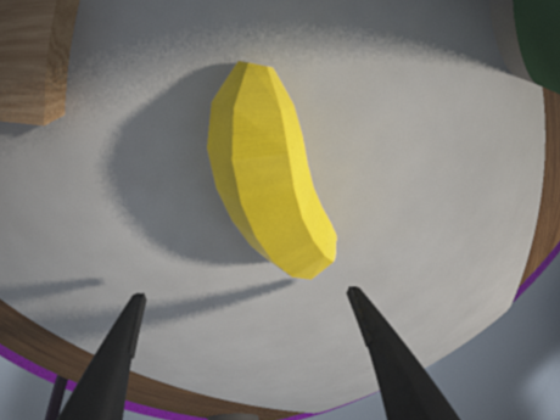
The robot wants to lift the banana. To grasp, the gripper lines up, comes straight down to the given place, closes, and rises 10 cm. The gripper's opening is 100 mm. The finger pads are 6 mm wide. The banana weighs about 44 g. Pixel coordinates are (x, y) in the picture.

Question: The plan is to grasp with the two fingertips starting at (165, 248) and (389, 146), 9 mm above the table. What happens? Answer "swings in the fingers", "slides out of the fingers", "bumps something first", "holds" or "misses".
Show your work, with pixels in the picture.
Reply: Way in: clear.
The fingers overlap it by 18 mm from their tips.
Width at the pads: 31 mm
Once gripped, the pads press on it head-on.
Weight: about 44 g
Center of mass: (279, 199), 3 mm horizontally from the middle of where it's gripped
The pads can hold that.
Answer: holds
